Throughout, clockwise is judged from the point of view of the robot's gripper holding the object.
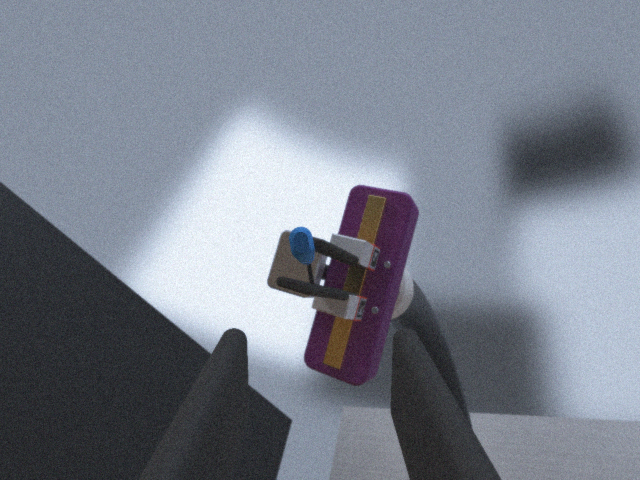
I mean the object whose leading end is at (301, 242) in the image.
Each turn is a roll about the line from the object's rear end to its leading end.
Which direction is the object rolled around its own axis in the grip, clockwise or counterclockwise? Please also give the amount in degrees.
clockwise, 25.5°
